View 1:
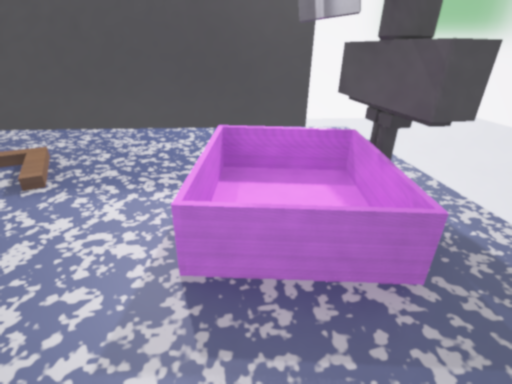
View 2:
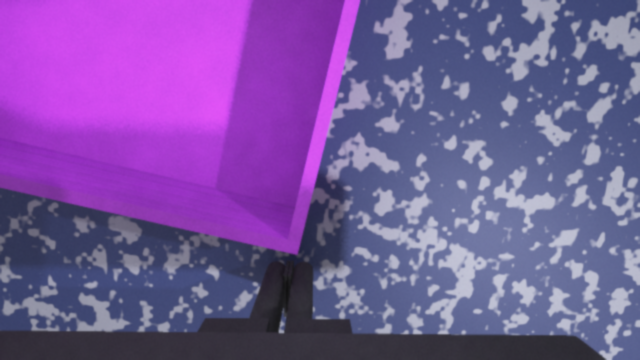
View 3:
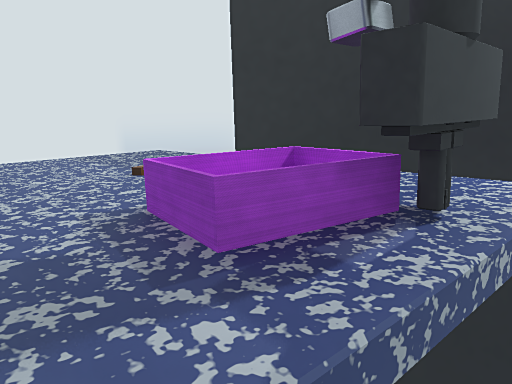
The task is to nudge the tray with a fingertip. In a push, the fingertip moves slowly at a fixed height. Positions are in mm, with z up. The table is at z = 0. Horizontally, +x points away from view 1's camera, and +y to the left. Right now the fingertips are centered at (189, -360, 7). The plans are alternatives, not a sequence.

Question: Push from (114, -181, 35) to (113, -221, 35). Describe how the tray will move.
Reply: It slides along with almost no turn.

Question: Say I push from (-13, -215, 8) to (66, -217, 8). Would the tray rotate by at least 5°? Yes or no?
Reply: Yes

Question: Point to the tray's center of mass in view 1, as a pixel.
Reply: (291, 191)

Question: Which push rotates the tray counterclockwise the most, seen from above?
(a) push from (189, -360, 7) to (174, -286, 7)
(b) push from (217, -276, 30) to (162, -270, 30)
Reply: (a)

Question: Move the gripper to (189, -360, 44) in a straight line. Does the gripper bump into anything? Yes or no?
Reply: No

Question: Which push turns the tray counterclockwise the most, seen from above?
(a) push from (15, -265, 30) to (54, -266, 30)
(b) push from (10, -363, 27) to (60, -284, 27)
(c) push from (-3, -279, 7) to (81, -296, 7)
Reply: (c)

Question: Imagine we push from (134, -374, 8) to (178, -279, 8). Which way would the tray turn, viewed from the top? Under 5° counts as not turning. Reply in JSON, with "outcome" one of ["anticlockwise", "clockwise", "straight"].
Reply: {"outcome": "anticlockwise"}

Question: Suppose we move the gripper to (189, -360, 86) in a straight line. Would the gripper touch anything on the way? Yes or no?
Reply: No

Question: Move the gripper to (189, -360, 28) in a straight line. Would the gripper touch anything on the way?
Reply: No.

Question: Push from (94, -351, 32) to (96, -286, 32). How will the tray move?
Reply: It slides, and turns clockwise by about 5° (seen from above).

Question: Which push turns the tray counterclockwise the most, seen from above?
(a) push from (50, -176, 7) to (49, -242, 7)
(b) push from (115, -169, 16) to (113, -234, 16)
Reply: (a)

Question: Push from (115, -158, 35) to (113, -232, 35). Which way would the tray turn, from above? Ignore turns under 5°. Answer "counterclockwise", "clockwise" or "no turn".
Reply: no turn
